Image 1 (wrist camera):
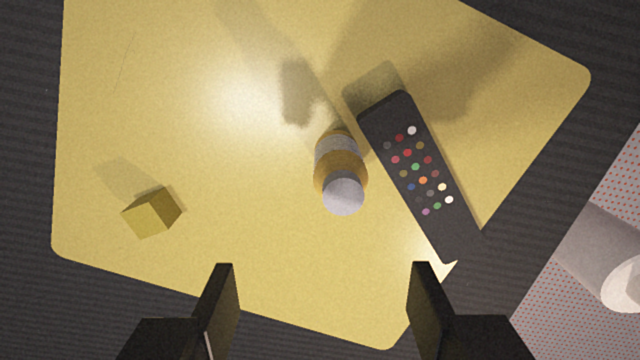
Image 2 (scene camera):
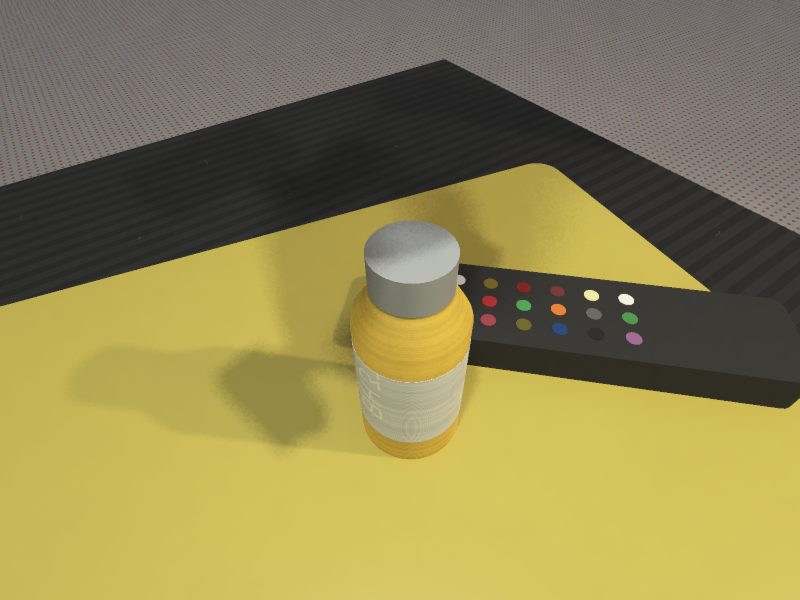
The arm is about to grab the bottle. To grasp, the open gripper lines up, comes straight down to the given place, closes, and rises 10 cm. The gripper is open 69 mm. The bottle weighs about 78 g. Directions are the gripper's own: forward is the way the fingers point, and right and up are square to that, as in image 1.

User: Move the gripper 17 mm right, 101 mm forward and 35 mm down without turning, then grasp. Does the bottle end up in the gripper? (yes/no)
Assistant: no

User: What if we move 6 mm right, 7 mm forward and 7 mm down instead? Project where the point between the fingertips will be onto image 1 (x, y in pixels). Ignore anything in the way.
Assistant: (336, 287)

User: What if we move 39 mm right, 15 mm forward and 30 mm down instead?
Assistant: (403, 309)

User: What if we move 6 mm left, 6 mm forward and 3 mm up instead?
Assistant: (308, 271)
